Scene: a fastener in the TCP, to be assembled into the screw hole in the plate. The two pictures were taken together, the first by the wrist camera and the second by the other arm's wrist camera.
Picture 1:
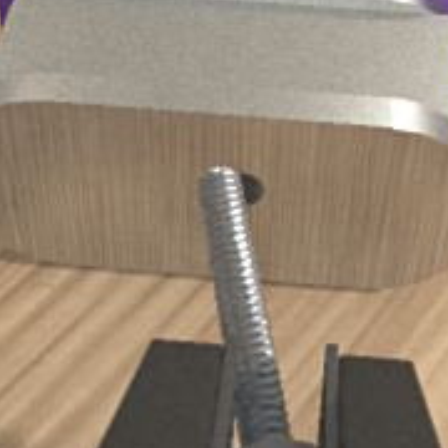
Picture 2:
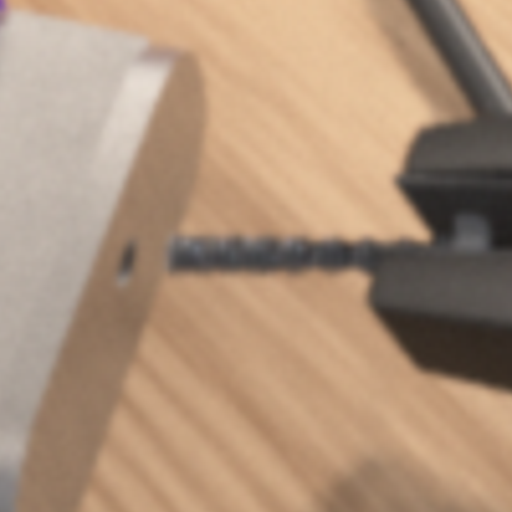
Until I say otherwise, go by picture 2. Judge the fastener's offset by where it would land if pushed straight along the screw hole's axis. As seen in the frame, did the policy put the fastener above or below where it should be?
Above
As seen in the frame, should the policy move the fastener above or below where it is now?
Below
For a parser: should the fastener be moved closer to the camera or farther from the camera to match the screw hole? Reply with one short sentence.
It should be moved farther from the camera.
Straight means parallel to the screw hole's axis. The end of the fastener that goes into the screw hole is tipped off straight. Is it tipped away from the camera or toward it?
toward
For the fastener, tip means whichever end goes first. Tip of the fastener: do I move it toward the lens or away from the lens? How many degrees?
Away from the lens, 6°
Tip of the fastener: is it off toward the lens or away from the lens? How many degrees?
Toward the lens, 6°
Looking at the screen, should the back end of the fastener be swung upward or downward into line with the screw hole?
downward
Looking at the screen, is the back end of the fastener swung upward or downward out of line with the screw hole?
upward
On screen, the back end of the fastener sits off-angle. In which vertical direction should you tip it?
Down
